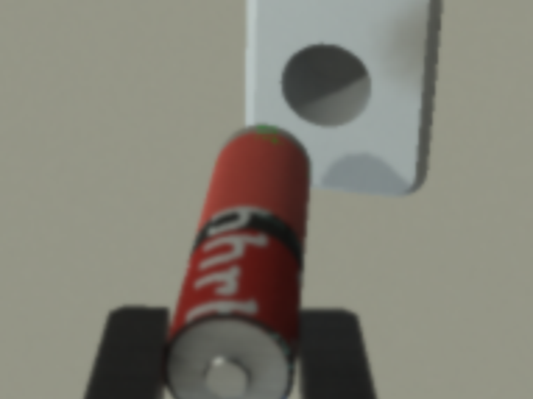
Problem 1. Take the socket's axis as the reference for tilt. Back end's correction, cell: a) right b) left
b
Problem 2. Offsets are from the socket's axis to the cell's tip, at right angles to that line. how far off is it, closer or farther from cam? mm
farther, 5 mm
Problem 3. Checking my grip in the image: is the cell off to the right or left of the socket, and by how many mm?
Left, 5 mm
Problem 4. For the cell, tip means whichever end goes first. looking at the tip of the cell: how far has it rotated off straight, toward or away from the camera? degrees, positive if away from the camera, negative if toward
+5°
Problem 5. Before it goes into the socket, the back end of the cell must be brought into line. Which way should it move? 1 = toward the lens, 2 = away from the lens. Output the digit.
2
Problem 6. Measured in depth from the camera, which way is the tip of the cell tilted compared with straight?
Away from the camera
